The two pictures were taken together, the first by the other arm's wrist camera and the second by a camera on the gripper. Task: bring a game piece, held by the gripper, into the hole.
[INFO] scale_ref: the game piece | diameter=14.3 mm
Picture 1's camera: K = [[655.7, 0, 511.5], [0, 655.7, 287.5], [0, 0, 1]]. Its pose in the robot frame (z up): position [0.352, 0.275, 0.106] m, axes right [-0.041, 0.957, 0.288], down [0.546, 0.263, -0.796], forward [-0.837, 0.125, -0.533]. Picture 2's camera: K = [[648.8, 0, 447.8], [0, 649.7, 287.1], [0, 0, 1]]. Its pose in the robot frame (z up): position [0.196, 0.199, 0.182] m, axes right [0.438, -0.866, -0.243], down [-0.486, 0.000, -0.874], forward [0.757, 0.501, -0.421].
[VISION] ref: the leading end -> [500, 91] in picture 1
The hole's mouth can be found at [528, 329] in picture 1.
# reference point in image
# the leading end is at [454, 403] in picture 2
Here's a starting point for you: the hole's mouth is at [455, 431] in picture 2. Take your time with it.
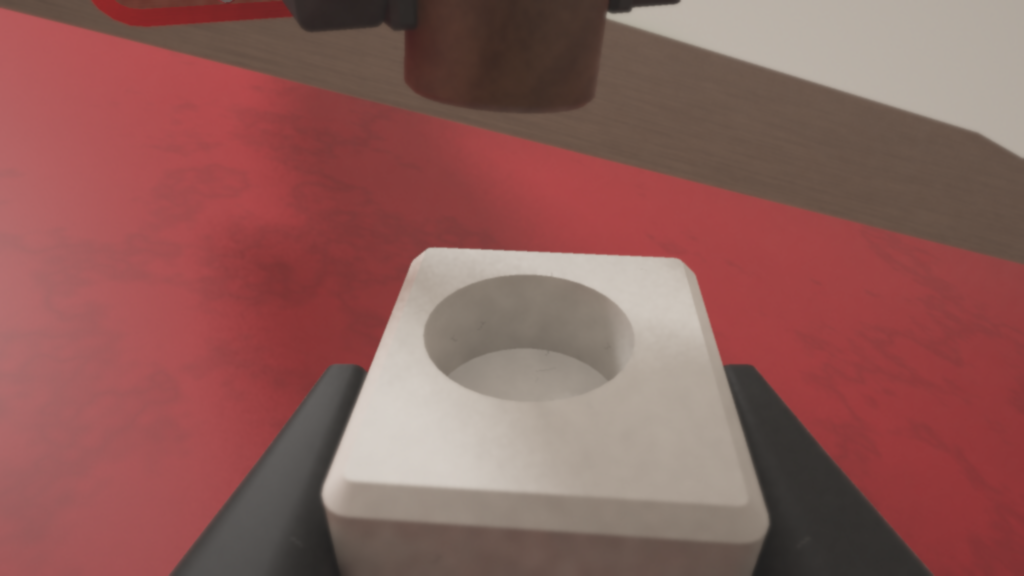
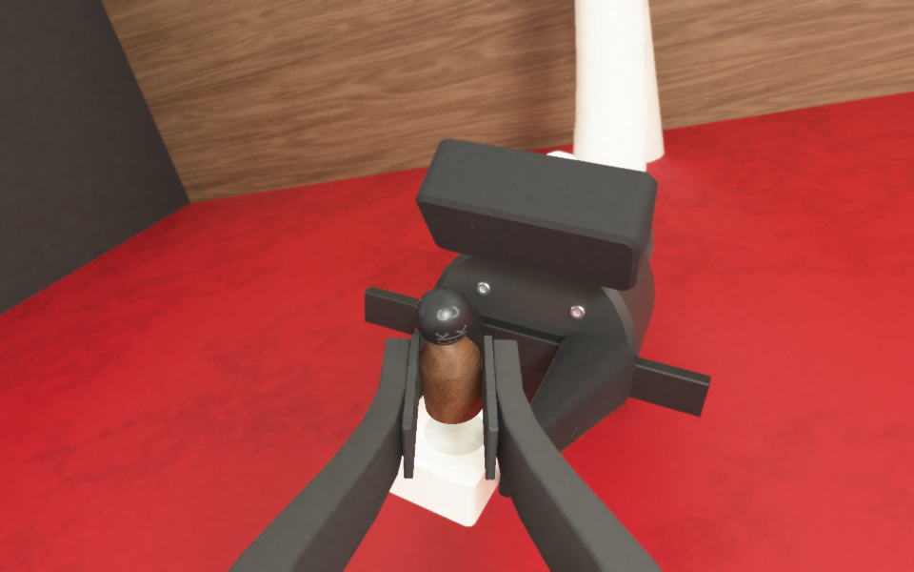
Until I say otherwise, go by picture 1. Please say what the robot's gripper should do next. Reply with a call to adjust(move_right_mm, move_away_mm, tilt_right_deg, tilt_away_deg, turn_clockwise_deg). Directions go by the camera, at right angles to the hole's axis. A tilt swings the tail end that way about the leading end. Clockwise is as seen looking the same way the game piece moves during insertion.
adjust(2.4, -7.1, -4, -5, 0)
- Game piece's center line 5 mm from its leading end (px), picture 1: [505, 21]
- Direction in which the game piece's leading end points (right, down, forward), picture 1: [-0.08, 0.88, 0.47]
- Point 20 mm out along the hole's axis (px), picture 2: [457, 373]
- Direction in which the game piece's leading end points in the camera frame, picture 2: [0.09, 0.80, 0.59]
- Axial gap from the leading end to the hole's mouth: 17.1 mm
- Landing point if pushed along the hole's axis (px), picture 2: [453, 452]
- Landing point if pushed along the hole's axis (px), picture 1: [500, 282]
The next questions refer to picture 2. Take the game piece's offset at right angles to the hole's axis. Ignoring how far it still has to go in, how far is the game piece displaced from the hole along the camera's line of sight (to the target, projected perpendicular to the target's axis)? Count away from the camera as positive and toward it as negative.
-7.5 mm
